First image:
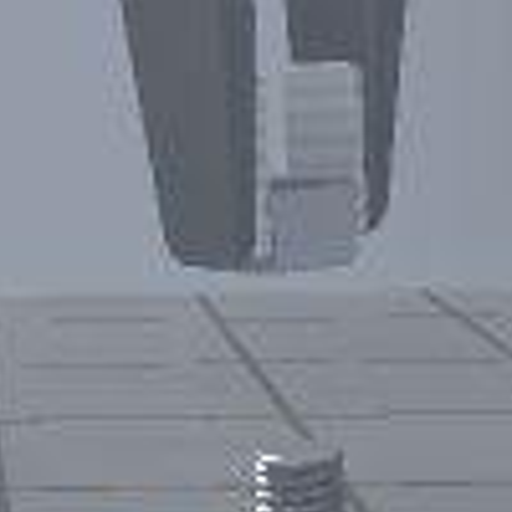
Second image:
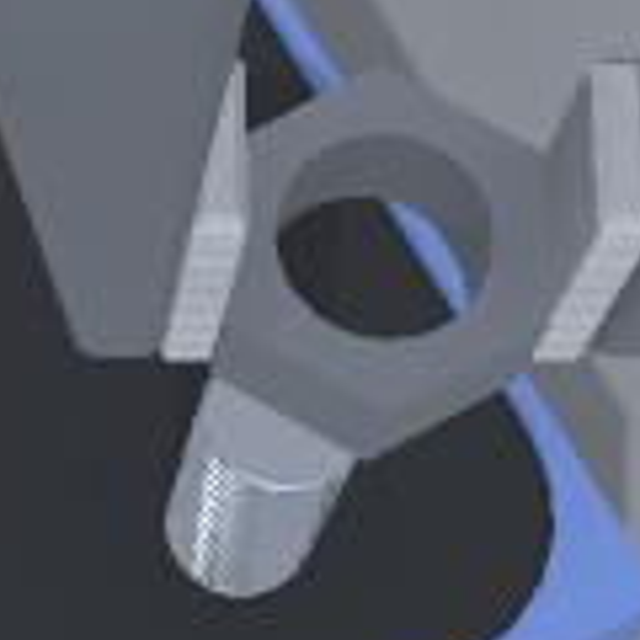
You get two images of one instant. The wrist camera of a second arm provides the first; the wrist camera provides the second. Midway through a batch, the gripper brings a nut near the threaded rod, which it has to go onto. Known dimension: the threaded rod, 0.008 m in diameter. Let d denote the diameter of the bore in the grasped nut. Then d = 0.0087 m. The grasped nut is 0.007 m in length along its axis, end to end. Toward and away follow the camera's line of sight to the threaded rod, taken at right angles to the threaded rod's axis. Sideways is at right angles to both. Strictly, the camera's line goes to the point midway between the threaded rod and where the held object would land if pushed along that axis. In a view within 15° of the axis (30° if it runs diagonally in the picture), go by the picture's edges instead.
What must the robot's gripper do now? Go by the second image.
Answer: Move the nut 1 mm to the left. Then guide it straight on.
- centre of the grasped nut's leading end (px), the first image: (280,262)
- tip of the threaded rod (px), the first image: (298,448)
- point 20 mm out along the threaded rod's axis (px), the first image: (285,224)
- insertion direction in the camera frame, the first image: [0.09, 0.97, 0.20]
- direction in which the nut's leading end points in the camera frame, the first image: [0.08, 0.98, 0.21]
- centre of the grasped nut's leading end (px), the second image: (361,294)
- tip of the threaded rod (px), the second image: (287,411)
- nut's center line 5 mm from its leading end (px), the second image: (378,252)
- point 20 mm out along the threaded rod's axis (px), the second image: (347,269)
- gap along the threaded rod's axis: 17 mm
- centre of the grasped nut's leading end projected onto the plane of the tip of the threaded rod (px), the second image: (309,411)
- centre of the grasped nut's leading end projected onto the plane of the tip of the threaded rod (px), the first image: (292,451)
